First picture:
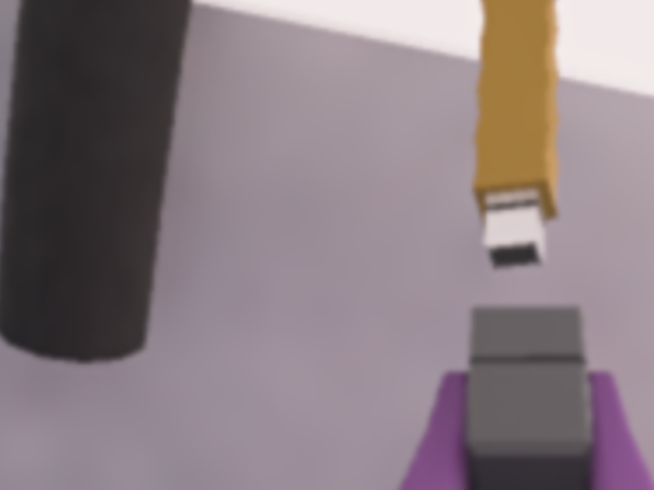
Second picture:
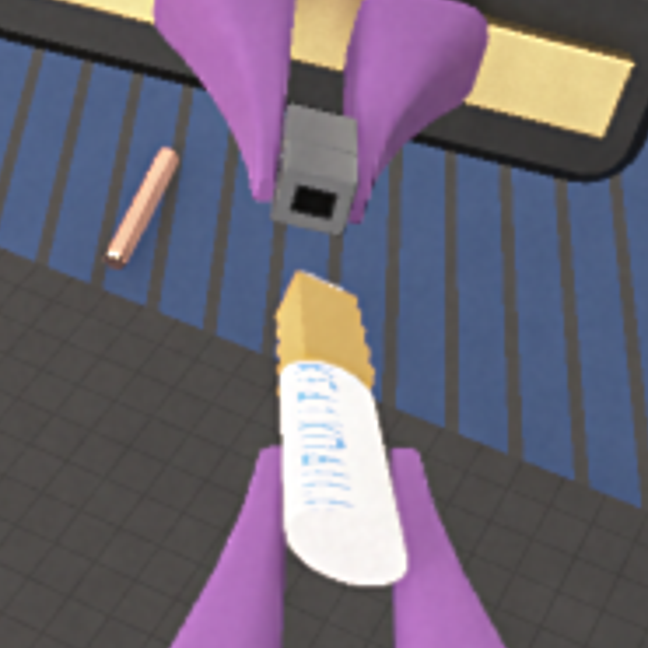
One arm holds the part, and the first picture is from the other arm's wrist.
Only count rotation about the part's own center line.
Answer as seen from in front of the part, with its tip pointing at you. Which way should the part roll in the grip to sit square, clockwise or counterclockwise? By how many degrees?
clockwise, 25.0 degrees
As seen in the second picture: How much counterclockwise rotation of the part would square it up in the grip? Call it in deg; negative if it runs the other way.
25.0
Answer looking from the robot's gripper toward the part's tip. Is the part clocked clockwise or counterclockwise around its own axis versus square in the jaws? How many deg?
clockwise, 25.0 degrees
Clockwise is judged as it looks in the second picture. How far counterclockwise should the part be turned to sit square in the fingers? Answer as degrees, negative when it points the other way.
25.0
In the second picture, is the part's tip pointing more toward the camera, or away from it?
away
